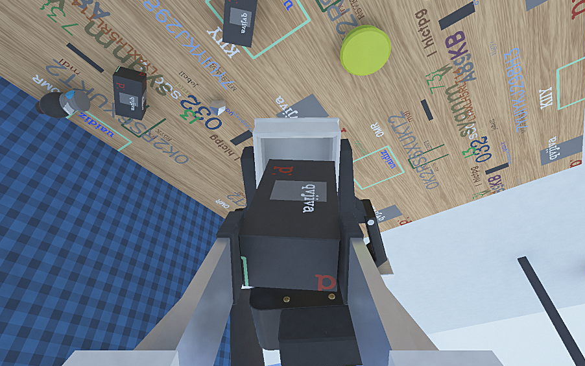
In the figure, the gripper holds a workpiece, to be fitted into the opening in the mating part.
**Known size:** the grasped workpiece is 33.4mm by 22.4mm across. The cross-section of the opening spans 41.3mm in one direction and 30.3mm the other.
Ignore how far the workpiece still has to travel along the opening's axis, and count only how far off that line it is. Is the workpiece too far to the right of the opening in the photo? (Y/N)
Y
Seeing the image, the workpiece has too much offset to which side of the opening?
The right
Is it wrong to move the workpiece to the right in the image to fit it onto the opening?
Yes
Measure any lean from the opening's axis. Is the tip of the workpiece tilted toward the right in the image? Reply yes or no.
yes
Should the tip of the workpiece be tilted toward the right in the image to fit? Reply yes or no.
no
